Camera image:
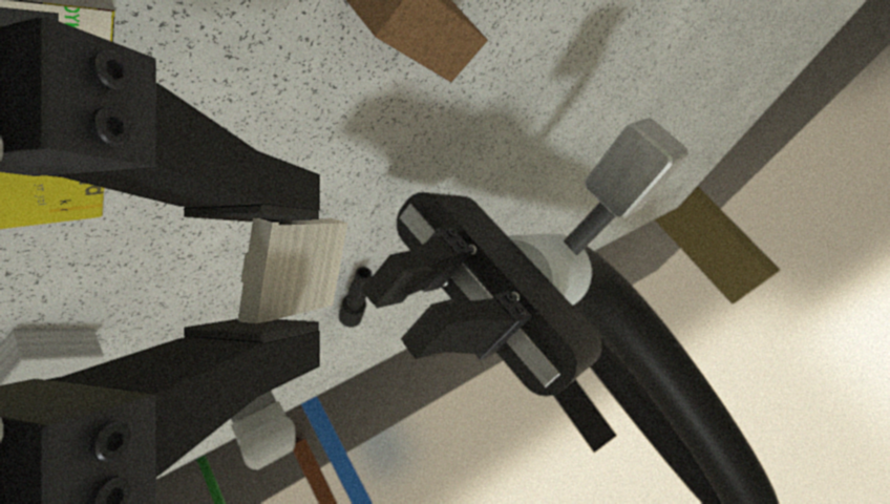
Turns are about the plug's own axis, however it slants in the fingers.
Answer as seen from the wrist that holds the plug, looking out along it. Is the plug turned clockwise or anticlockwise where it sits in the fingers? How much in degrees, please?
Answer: 16 deg clockwise
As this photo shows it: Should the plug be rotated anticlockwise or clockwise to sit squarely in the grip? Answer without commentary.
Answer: anticlockwise
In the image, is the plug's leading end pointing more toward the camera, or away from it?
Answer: away
